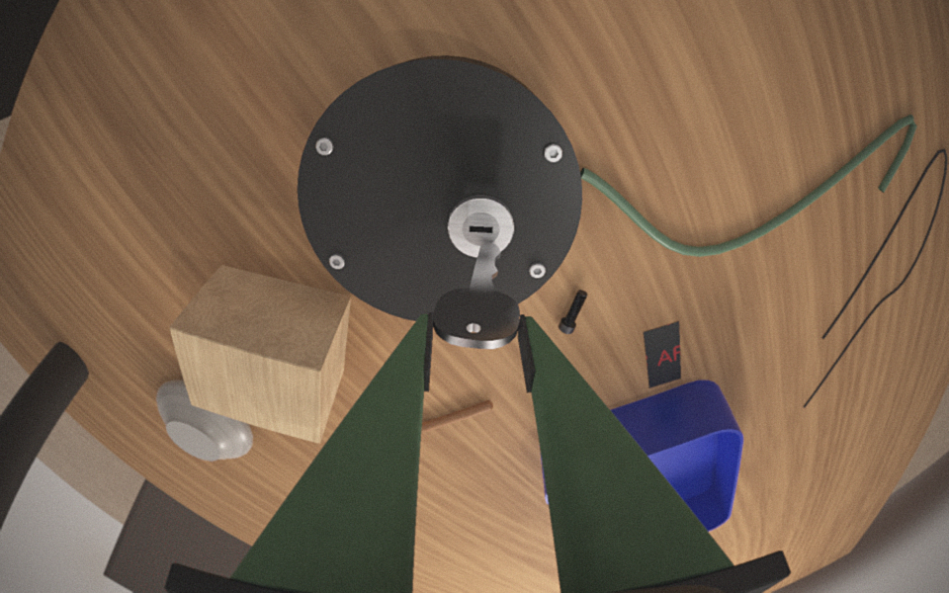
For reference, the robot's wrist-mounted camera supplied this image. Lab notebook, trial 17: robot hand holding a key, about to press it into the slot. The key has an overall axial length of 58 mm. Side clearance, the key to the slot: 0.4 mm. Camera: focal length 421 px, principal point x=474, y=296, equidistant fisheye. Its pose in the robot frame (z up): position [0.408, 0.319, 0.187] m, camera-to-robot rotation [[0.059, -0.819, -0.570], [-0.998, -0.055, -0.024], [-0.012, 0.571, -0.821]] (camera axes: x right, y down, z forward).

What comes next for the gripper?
Swing the key's back end 7 deg right, pivoting on its tip. Move the key 4.0 mm left and 7.0 mm closer to the camera. Then push it straight in.

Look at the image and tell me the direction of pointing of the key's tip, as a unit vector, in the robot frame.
[0.00, -0.12, -0.99]

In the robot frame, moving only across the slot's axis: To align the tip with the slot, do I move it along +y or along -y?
+y

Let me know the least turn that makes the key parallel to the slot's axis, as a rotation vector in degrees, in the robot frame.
[7, 0, 0]

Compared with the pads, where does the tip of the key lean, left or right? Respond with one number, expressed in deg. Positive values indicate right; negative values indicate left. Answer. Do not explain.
9

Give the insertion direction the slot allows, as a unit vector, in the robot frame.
[0.00, 0.00, -1.00]

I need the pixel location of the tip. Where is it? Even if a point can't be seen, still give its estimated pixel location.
x=491, y=245

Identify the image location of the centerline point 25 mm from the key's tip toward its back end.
x=484, y=279

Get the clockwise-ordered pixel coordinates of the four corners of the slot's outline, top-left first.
x=469, y=225, x=493, y=227, x=492, y=233, x=468, y=232

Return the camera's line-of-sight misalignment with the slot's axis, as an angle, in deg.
26

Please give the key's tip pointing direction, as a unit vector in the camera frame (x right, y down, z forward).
[0.13, -0.56, 0.82]

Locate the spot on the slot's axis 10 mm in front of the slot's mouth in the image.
x=481, y=241

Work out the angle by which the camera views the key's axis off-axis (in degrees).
28

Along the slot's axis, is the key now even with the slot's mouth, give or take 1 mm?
Yes

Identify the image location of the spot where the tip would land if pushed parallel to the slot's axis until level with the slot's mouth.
x=491, y=245

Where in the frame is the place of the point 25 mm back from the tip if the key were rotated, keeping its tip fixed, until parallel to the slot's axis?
x=493, y=280
